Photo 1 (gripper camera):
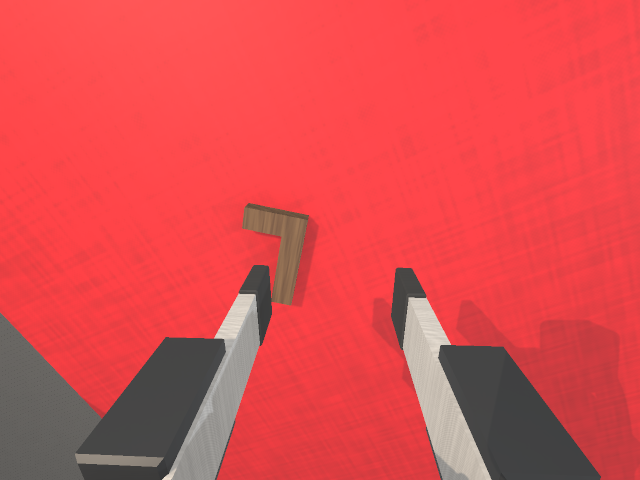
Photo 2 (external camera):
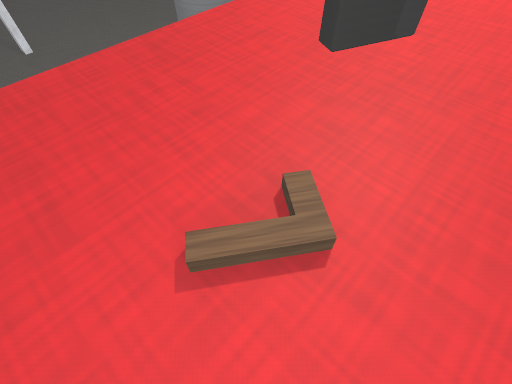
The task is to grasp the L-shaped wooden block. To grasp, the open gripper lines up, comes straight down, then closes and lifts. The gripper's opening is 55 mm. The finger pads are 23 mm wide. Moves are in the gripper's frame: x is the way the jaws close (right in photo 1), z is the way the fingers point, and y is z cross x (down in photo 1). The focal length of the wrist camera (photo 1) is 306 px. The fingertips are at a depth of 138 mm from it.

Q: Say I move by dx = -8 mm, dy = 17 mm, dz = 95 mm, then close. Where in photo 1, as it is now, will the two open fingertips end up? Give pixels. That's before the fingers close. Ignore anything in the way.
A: (285, 246) and (357, 247)

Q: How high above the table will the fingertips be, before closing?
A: 7 mm

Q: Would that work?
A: No

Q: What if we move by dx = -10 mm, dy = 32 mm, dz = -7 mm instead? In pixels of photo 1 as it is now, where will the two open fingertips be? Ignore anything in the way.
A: (251, 357) and (368, 360)

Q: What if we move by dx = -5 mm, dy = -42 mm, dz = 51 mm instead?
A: (275, 177) and (374, 177)

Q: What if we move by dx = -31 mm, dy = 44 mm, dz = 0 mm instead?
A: (216, 364) and (323, 367)

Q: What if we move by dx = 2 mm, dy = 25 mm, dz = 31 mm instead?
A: (286, 301) and (382, 303)
